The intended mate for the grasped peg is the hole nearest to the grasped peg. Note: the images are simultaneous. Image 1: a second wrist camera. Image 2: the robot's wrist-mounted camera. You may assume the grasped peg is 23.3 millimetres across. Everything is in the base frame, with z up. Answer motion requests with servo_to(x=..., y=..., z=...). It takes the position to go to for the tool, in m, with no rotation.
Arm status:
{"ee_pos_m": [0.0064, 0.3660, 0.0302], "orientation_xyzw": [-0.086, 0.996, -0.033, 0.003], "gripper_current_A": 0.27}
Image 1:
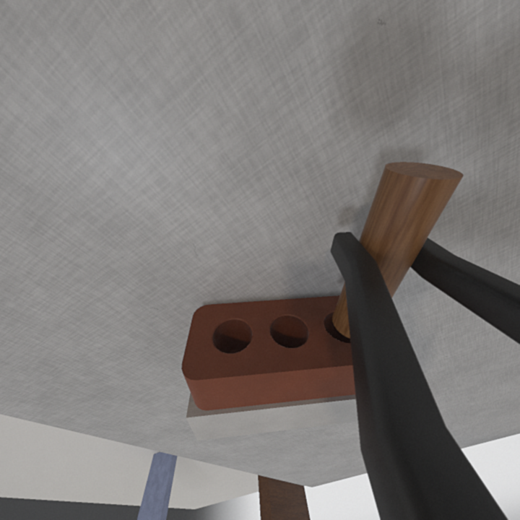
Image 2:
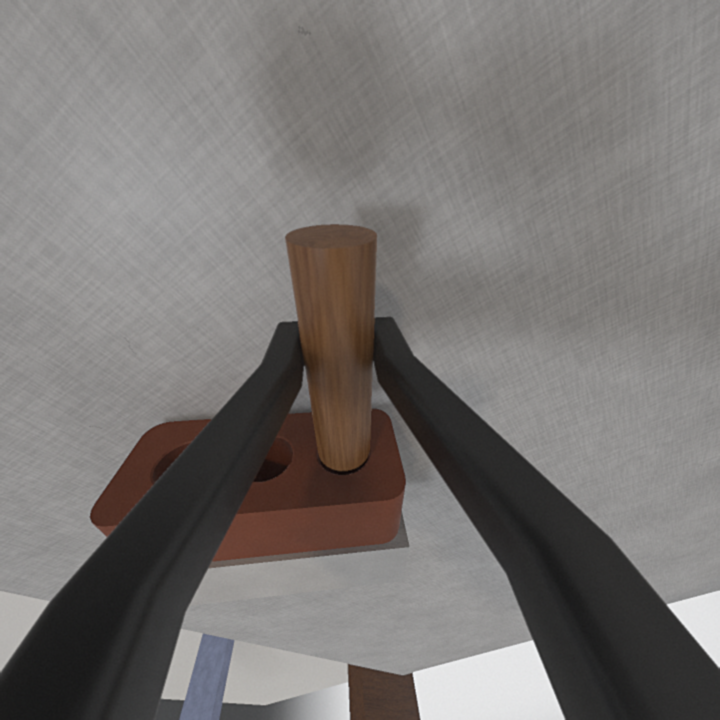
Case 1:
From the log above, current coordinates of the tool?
[0.0064, 0.3660, 0.0302]
